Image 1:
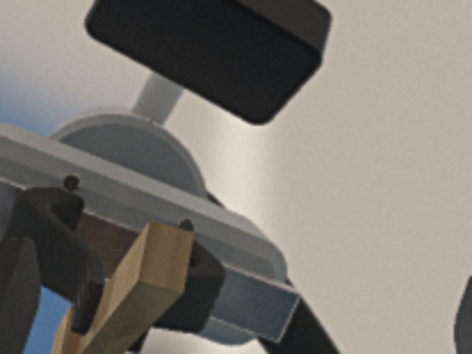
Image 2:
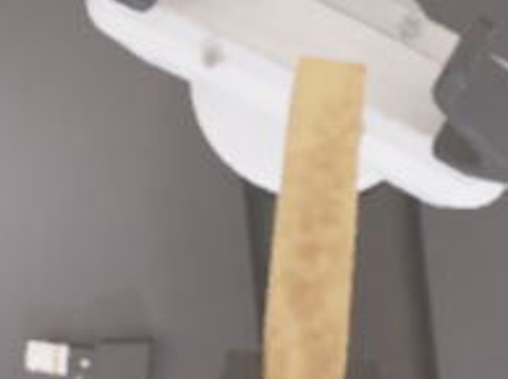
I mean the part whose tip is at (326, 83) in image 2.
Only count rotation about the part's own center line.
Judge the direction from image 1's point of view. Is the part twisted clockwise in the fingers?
No
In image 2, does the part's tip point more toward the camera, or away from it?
Away
